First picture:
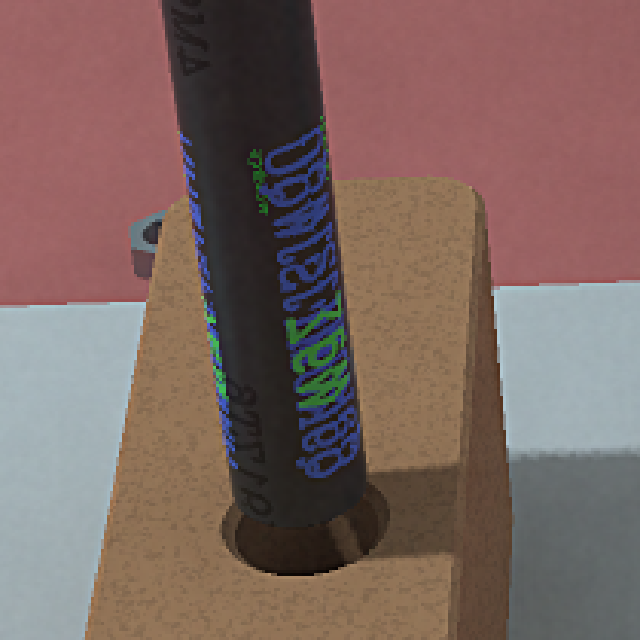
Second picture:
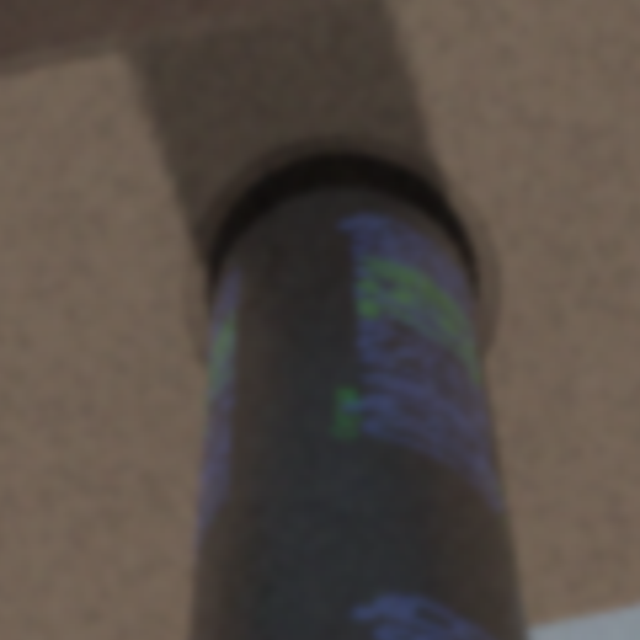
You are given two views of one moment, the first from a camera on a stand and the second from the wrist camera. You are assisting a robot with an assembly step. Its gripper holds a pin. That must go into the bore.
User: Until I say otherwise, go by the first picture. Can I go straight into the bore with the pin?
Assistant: Yes. It's lined up and straight, so guide it straight in.

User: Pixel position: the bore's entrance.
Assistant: (305, 521)

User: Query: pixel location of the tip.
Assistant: (300, 492)

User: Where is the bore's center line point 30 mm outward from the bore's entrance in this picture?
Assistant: (273, 275)

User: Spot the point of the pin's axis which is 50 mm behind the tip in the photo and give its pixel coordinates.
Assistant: (244, 64)

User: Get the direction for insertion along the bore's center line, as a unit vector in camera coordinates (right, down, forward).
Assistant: [0.08, 0.81, 0.58]

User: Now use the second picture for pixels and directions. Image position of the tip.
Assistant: (344, 311)

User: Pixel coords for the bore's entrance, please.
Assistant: (342, 291)

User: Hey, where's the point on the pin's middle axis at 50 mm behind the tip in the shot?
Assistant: (357, 637)

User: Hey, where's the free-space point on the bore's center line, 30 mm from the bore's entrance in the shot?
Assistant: (349, 460)

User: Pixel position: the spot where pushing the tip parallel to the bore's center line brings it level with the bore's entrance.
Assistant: (343, 293)

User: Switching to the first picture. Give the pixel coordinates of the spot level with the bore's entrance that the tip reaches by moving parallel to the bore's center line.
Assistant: (304, 521)

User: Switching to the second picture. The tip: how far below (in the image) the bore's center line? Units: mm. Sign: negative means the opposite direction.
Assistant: 0.1
